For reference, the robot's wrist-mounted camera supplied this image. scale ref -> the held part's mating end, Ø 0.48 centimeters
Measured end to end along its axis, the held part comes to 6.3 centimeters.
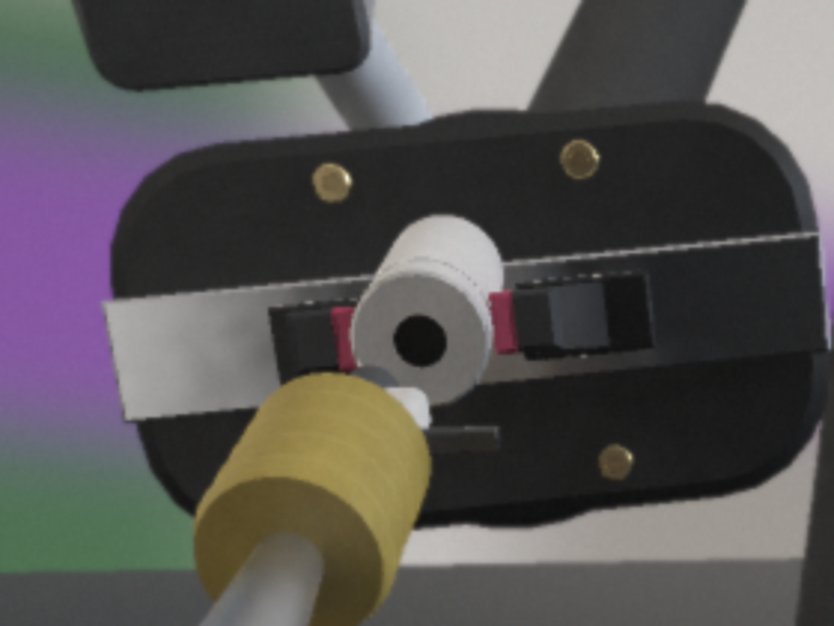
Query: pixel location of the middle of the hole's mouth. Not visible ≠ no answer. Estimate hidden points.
[420, 341]
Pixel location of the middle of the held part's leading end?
[373, 390]
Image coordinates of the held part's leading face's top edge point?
[369, 364]
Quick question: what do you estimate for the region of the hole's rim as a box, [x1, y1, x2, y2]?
[393, 314, 447, 367]
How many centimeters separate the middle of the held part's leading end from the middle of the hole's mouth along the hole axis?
Unclear from nearly end-on: about 0.70 to 2.50 cm. A side view would settle it.
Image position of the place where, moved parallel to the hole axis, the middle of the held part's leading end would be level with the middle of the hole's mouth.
[392, 348]
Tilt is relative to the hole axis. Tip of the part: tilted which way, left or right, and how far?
5° to the right
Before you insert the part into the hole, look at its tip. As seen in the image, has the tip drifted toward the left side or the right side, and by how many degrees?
The right side, 5 degrees
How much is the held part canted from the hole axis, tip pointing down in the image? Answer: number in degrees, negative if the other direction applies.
-8
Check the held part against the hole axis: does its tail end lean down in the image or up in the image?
down
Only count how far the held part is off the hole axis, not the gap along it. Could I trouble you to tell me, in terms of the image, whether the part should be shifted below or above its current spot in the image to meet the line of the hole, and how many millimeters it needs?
Above, 0.6 mm
